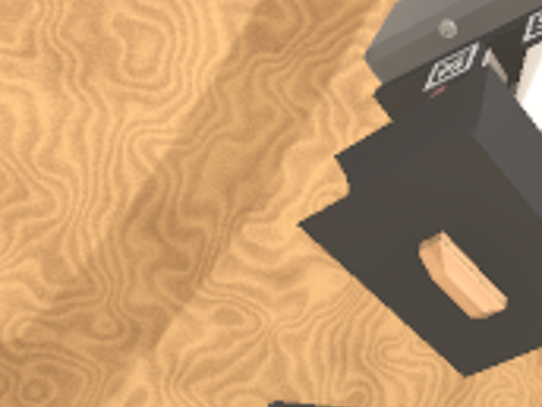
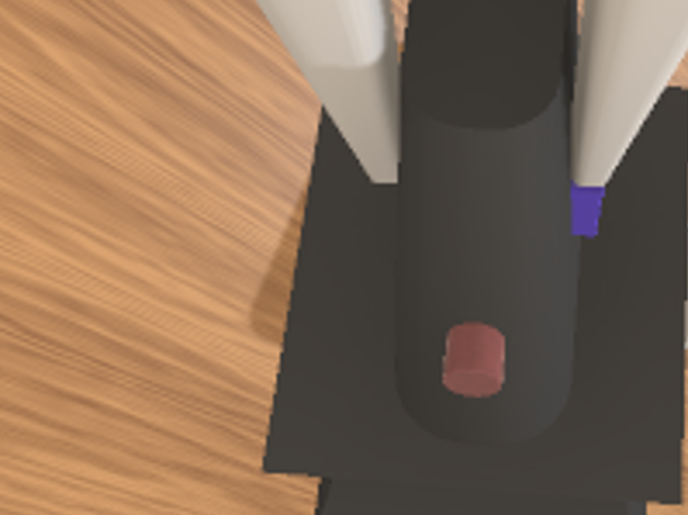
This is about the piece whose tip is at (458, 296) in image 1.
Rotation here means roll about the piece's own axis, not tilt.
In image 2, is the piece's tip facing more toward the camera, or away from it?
away

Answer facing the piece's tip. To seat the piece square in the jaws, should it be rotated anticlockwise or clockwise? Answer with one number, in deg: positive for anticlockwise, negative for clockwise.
-4.8

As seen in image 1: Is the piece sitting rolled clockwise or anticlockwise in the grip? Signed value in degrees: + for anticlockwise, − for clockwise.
4.8
